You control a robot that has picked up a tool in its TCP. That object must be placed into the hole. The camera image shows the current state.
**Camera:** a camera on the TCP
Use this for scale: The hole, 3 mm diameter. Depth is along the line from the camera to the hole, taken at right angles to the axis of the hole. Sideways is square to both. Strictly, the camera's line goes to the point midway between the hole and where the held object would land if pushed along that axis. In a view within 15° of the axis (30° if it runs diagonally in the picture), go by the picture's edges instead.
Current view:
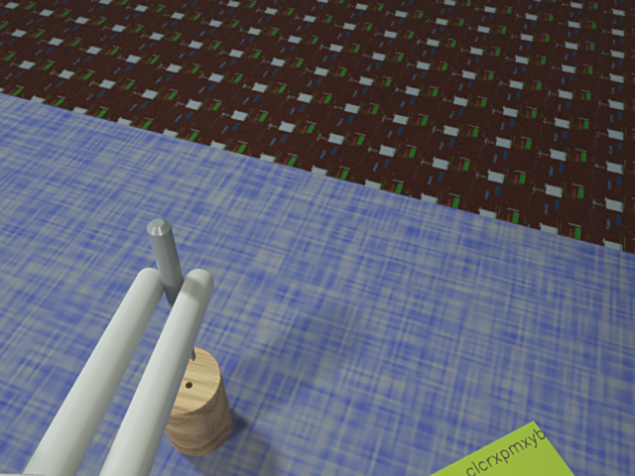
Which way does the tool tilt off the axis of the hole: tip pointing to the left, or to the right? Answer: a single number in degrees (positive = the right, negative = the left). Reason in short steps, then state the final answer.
Tip at [193, 361]
50 mm back along its center line: [174, 284]
If it were straight, that would be at [169, 285]
The difference has a component of 4.0 px to the right
At about 3.26 px/mm, that's 4.0 / 3.26 = 1.2 mm
Its rear end leans asin(1.2 / 50) = 1° that way, so its tip points to the left
=> -1
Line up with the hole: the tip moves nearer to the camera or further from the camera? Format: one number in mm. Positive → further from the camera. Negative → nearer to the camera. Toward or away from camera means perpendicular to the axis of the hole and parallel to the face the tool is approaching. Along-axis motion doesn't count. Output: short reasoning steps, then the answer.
Tip at [193, 361], hole at [189, 385]
Gap along the axis ≈ 20.9 mm
Pushed straight in, it lands at [201, 385]
Its miss has a component of 5.2 px nearer to the camera
Scale that way ≈ 2.17 px/mm
Offset = 5.2 / 2.17 = 2.4 mm
=> 2.4
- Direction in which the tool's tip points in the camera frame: [-0.04, 0.65, 0.76]
